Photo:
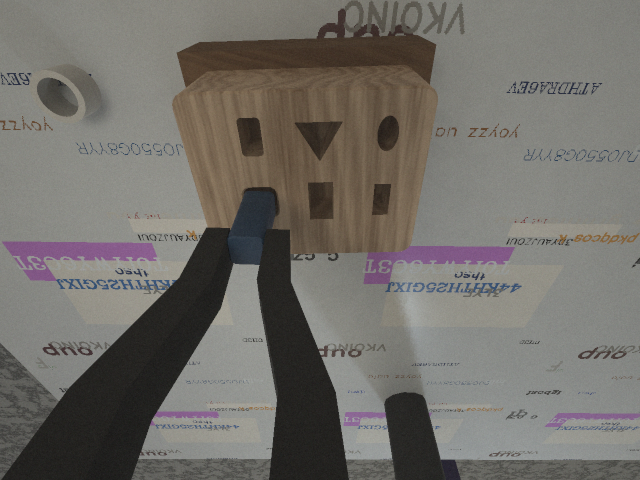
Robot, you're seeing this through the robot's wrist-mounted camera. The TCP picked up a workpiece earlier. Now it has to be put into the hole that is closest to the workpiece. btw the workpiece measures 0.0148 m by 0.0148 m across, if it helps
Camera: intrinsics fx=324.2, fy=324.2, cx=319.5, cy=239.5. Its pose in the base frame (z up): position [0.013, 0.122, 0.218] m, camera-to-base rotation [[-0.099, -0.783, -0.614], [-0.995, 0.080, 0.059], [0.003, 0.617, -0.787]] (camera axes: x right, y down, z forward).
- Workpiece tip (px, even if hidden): (260, 203)
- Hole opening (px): (261, 202)
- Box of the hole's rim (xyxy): [242, 188, 279, 216]
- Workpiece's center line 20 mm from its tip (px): (253, 227)
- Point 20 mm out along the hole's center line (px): (254, 226)
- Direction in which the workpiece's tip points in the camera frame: [0.01, -0.62, 0.79]
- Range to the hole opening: 16.5 cm
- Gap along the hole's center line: 1 mm
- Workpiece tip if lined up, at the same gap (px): (260, 204)
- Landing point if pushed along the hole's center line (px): (260, 202)
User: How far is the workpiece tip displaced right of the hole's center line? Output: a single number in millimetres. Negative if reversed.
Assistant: 0
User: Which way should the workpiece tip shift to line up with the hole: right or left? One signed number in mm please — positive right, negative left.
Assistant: 0
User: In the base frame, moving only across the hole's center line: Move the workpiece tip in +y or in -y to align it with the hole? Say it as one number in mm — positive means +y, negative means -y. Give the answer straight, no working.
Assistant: 0
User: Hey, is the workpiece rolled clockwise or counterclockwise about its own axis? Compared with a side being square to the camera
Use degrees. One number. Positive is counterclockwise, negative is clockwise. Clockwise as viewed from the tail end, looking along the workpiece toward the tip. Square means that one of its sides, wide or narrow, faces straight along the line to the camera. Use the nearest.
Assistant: 18
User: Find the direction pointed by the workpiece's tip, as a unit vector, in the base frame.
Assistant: [0.00, -0.01, -1.00]
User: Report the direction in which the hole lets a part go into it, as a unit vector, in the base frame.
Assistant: [0.00, 0.00, -1.00]
